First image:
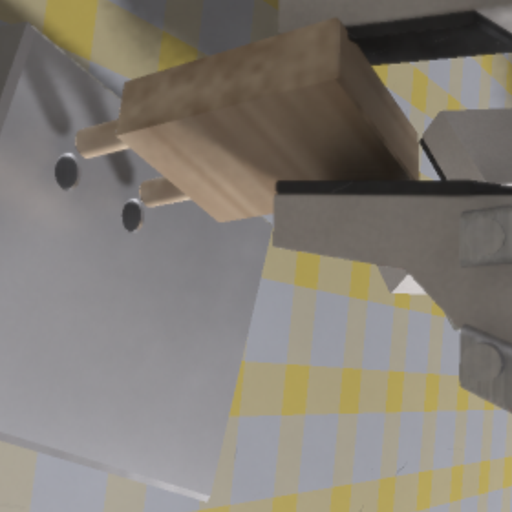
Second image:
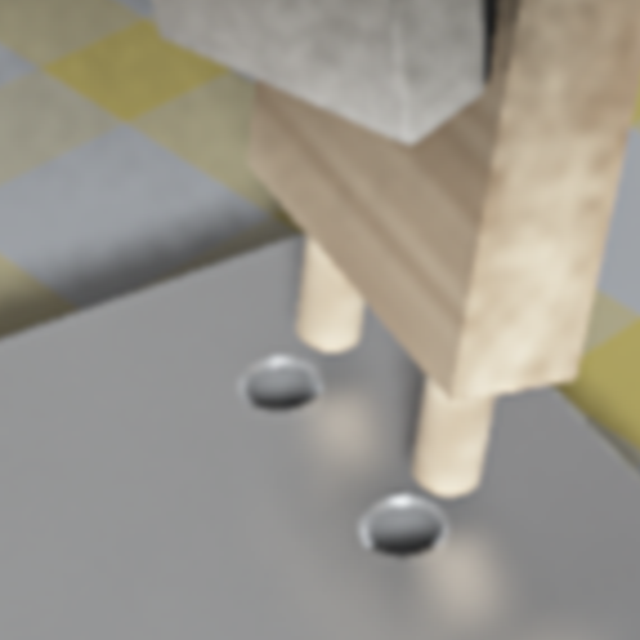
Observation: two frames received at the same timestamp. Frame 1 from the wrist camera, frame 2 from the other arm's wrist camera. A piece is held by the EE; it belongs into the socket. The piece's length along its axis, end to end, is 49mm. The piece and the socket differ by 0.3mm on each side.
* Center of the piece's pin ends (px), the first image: (115, 170)
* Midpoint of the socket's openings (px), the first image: (102, 195)
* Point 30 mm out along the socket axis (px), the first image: (245, 196)
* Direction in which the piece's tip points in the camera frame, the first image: [-0.79, 0.17, 0.58]
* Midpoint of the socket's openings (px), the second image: (340, 453)
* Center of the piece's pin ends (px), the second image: (383, 406)
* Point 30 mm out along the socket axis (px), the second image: (311, 124)
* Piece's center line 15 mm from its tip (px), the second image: (409, 241)
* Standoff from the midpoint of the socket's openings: 2.1 mm
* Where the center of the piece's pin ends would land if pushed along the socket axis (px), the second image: (385, 426)
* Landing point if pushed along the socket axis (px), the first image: (106, 170)

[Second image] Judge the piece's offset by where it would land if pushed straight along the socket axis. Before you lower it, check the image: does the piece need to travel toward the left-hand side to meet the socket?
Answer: Yes

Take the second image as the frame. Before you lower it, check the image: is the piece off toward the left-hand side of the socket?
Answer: No

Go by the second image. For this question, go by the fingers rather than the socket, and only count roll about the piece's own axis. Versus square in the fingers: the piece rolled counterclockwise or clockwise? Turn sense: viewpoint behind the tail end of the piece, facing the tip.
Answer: Clockwise

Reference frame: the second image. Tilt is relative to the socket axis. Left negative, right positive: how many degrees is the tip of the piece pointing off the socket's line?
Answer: -10°

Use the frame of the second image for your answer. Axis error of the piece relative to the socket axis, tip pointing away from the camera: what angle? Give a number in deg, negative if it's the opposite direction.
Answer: -5

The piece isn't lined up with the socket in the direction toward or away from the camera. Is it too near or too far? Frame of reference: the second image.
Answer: Too far

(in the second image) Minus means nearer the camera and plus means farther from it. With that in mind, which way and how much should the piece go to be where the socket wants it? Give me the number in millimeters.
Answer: -2.8 mm
